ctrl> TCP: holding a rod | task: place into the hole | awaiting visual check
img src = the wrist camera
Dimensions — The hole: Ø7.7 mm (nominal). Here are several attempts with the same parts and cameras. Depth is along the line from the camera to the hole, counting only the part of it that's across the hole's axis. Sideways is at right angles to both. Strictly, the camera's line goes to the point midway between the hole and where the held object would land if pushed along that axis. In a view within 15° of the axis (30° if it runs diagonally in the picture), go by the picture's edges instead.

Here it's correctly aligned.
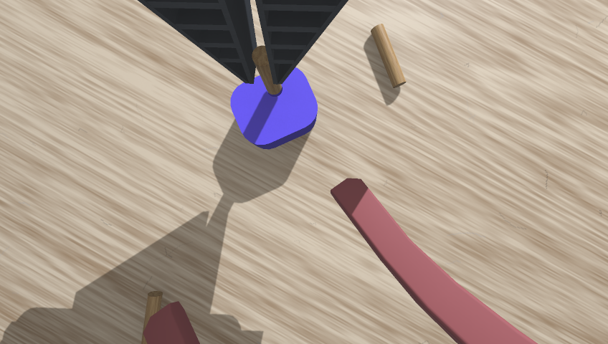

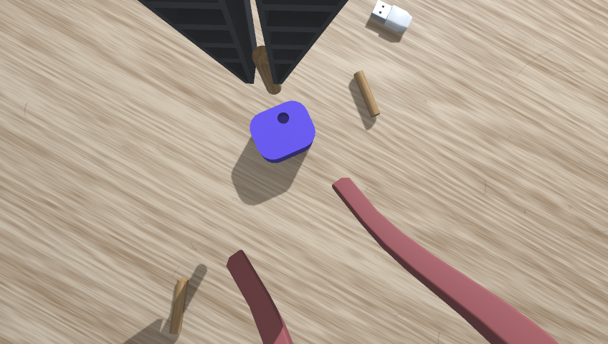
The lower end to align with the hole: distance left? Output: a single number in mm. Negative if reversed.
-2.8

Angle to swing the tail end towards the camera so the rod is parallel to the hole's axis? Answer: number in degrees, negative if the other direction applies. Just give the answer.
-3

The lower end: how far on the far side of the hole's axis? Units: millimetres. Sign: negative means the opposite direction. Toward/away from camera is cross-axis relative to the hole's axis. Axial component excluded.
+1.8

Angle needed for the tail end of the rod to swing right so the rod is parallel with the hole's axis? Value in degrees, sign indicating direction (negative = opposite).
+4

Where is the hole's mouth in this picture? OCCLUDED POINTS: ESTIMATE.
(283, 118)

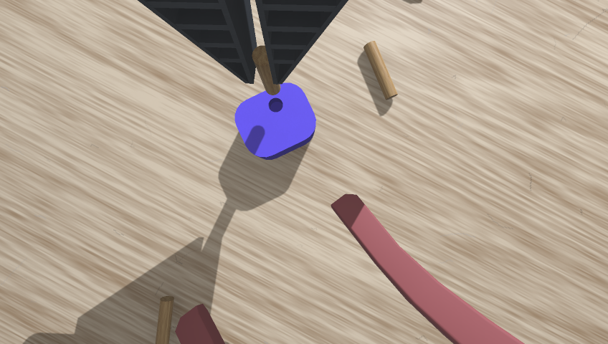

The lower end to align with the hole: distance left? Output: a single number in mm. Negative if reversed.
+1.8

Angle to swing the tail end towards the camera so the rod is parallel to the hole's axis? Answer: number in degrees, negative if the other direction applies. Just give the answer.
0

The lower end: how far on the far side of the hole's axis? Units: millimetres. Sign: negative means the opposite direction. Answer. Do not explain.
+4.5

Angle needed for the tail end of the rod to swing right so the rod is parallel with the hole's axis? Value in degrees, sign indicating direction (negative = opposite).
-1

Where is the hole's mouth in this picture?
(275, 105)
